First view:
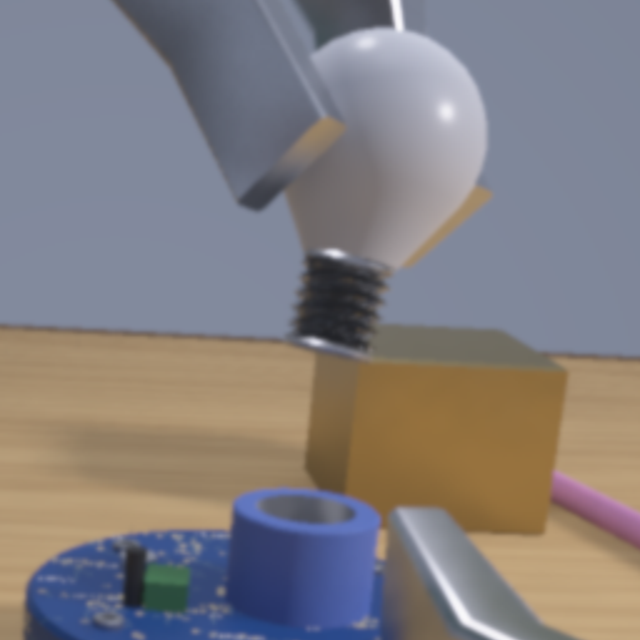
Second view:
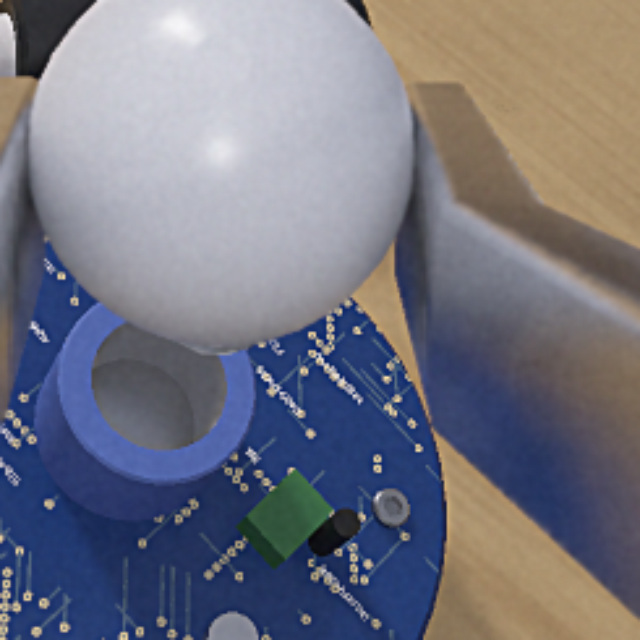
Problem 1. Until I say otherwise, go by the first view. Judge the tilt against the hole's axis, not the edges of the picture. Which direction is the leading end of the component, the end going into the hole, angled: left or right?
left

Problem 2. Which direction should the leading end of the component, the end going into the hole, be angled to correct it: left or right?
right

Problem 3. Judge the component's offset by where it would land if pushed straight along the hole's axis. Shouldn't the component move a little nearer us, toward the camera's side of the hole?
No

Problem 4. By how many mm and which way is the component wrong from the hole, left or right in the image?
0.7 mm right

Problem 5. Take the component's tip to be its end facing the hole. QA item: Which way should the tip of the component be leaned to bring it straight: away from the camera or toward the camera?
The tip should be leaned 14° away from the camera.

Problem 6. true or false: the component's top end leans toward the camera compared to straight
false
